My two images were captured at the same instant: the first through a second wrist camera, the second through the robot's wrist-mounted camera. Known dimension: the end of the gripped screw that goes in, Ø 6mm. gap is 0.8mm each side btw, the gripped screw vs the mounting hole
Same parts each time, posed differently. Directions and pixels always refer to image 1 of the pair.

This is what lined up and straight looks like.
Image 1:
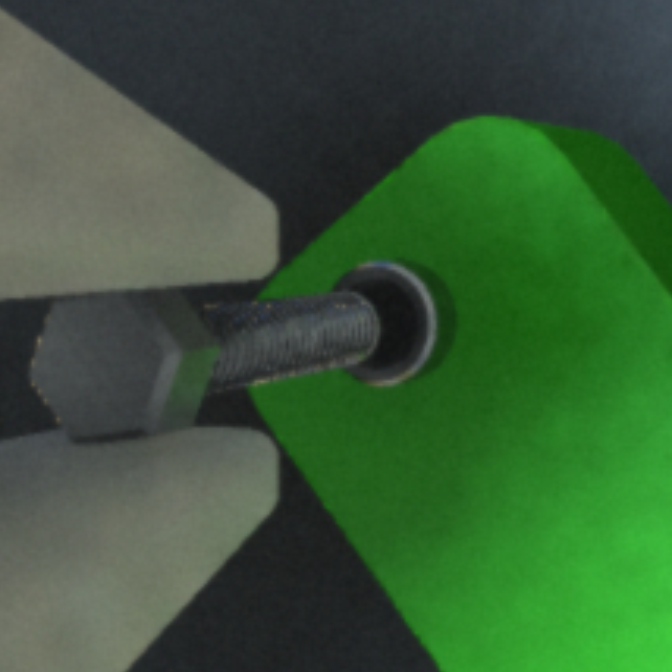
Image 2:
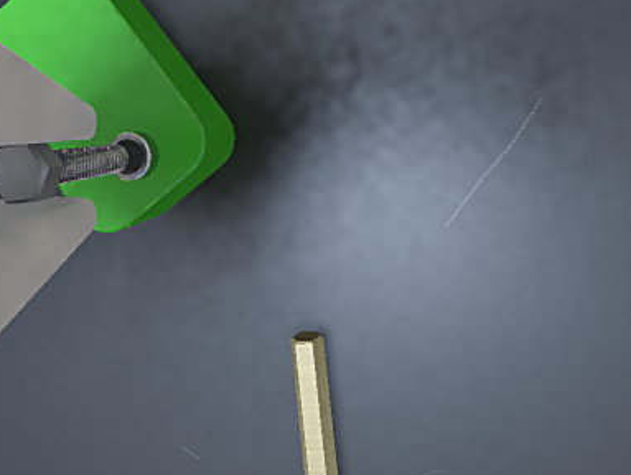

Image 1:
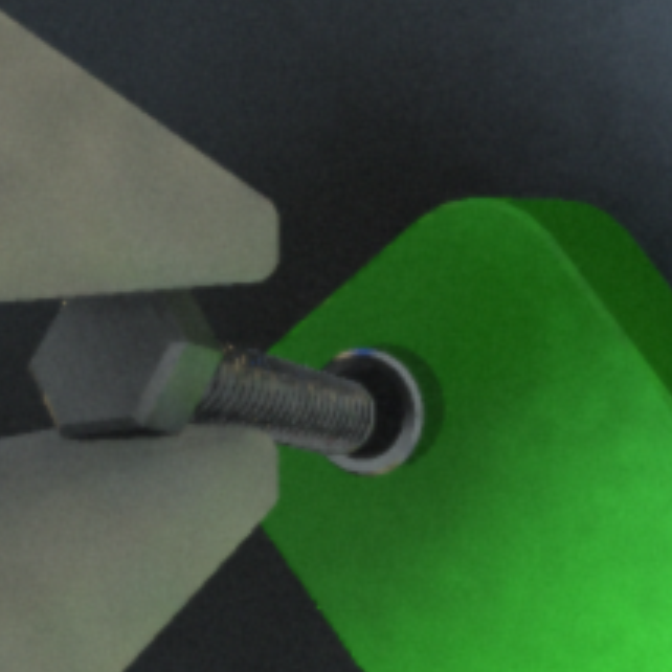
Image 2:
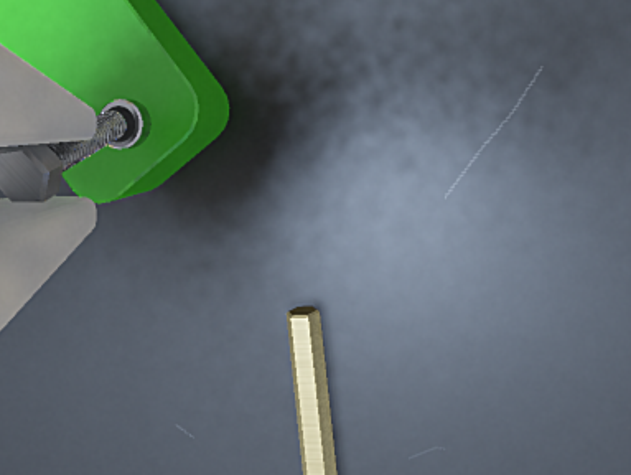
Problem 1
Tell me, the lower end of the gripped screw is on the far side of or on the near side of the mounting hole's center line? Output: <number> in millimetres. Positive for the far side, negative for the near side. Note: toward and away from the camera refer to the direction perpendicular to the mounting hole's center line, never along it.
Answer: +0.3
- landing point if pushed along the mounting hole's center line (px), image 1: (358, 414)

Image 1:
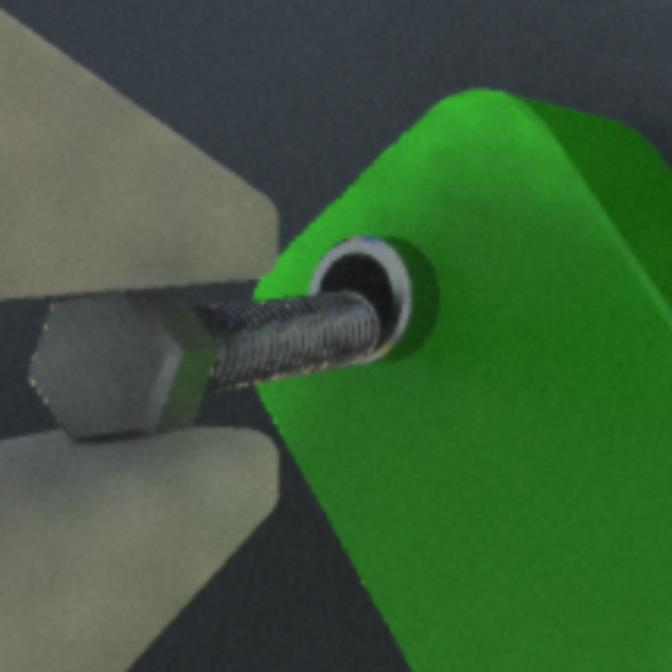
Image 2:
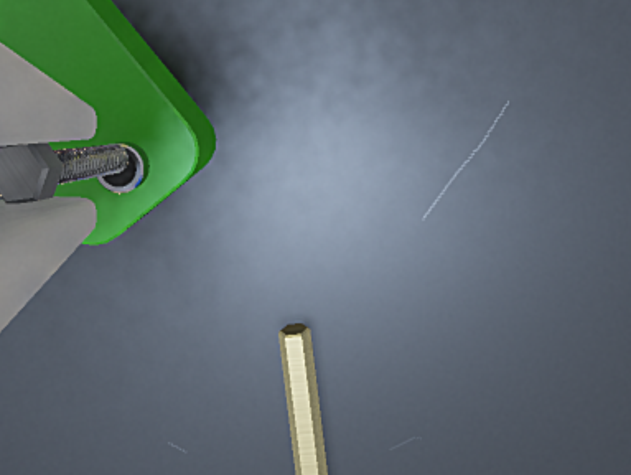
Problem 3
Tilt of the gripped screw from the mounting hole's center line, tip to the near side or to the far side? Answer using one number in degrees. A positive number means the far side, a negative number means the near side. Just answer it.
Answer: +10
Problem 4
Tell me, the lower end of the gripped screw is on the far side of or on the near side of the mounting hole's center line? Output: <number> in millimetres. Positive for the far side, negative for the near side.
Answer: -0.1
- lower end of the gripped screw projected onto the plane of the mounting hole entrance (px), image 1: (354, 328)

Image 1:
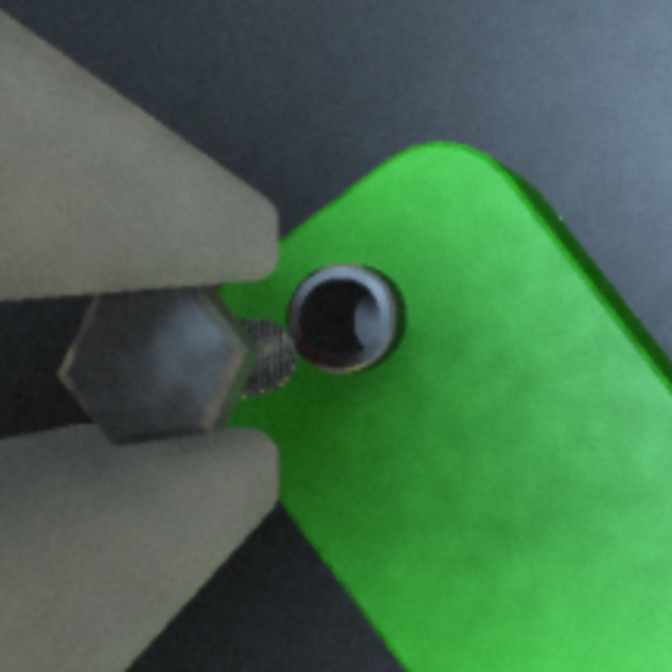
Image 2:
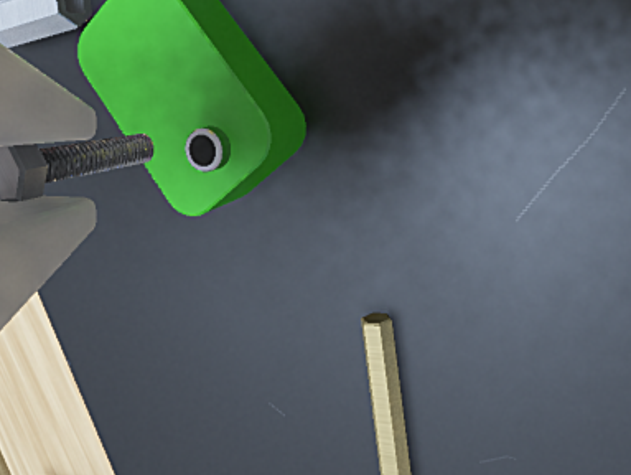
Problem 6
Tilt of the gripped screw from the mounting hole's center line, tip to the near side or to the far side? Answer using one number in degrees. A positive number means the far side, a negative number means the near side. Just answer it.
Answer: +8
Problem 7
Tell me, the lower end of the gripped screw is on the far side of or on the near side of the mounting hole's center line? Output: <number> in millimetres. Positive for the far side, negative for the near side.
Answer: +0.1
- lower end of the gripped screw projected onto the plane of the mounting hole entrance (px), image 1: (336, 355)

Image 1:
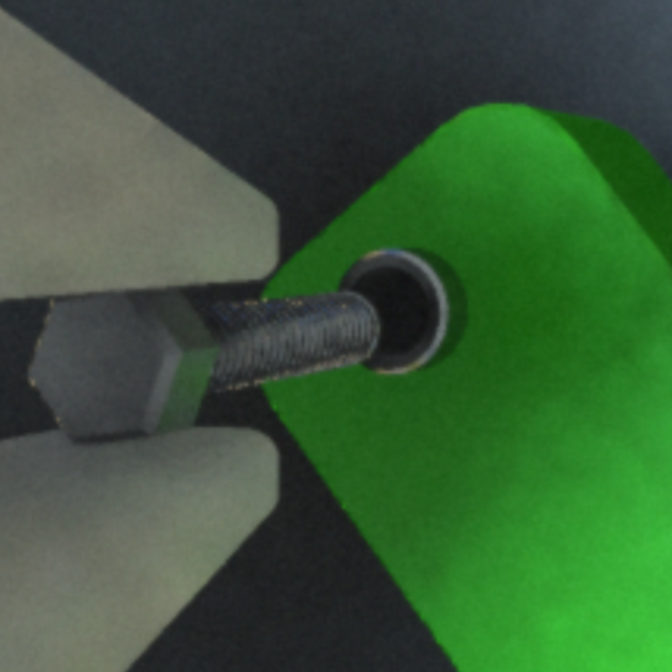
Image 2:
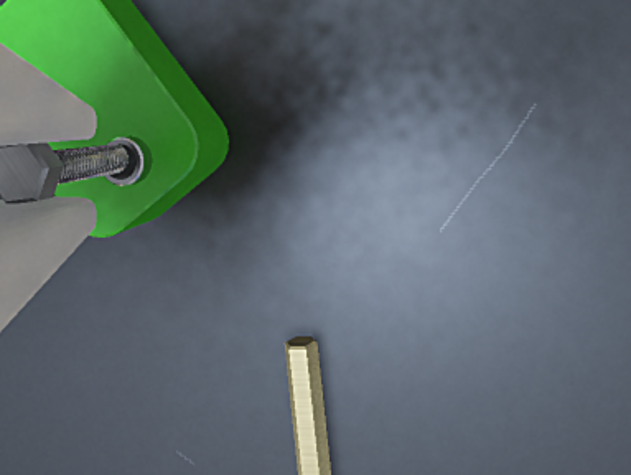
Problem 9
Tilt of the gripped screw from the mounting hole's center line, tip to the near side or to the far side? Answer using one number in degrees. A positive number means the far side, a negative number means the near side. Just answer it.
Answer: 0
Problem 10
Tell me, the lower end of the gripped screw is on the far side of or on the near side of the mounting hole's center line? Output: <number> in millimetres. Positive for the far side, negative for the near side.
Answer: +1.4
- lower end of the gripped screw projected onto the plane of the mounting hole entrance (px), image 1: (372, 324)
